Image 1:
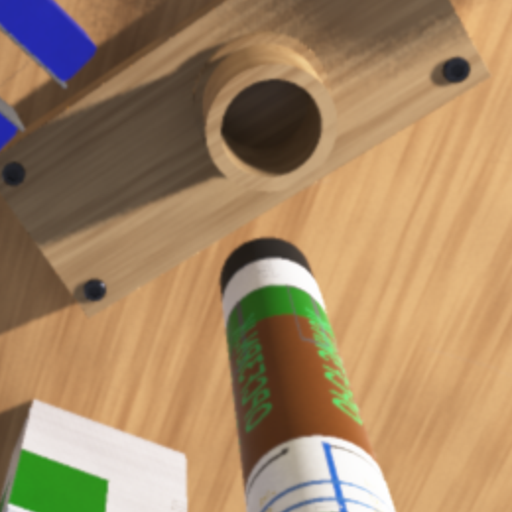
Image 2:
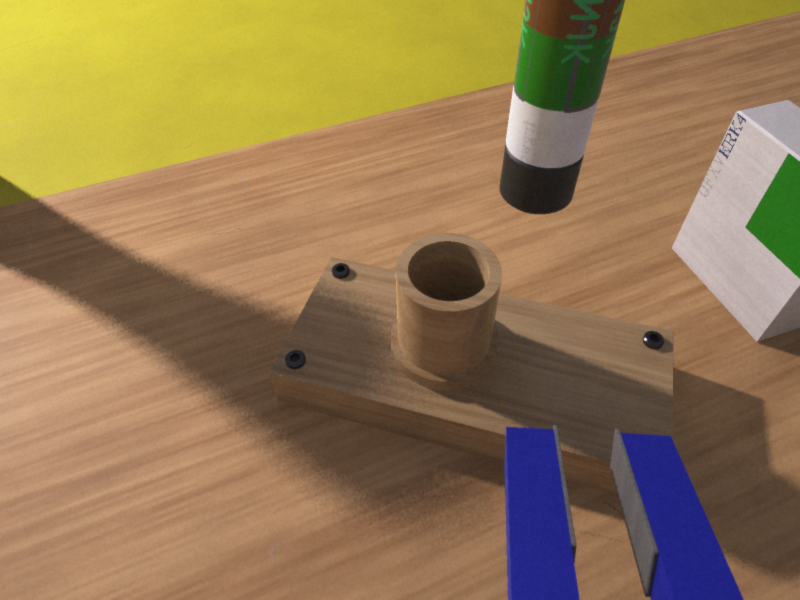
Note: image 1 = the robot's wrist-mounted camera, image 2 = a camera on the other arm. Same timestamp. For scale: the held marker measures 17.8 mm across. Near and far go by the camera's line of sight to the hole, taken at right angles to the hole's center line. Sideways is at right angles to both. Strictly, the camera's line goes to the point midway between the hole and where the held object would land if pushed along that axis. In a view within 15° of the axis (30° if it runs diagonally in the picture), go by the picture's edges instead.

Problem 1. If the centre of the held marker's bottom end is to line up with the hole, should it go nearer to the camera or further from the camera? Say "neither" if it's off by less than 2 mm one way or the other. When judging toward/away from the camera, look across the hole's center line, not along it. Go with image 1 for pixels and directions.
Nearer

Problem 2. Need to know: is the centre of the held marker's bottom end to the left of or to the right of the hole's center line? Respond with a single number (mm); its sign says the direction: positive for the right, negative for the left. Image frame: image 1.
-8.9

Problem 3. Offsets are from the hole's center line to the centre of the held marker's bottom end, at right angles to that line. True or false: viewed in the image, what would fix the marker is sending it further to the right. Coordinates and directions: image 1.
True

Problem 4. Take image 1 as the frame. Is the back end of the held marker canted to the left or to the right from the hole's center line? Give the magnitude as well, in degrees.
0 degrees
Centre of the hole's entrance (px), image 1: (271, 129)
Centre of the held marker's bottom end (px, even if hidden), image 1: (265, 278)
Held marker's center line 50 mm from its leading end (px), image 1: (288, 383)
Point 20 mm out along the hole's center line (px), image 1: (280, 152)
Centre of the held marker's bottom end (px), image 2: (535, 193)
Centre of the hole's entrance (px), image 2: (448, 269)
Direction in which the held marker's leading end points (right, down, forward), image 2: [0.01, 0.65, 0.76]
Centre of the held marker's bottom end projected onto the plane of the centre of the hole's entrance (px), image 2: (530, 218)
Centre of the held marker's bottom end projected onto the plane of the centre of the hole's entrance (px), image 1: (261, 264)

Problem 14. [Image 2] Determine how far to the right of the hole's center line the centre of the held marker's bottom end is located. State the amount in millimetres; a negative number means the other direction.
+18.0

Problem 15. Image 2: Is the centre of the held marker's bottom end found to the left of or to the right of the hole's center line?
Right
